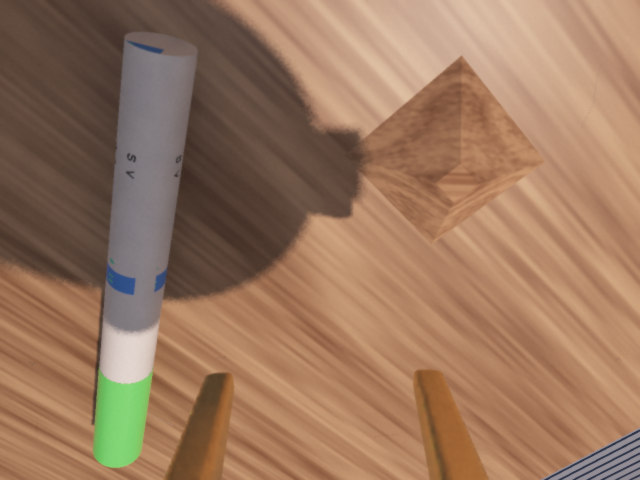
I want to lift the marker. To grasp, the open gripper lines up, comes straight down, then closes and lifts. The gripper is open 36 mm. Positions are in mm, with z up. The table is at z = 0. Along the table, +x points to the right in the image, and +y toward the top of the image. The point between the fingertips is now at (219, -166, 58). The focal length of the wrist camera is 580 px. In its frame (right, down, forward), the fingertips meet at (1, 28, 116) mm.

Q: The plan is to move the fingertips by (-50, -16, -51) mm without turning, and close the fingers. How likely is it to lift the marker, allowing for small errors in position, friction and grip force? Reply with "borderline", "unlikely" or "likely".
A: likely

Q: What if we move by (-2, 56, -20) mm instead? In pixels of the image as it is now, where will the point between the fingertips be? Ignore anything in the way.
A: (313, 75)

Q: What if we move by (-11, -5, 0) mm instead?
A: (270, 396)

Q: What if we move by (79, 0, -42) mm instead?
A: (622, 261)

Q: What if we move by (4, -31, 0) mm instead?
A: (339, 476)
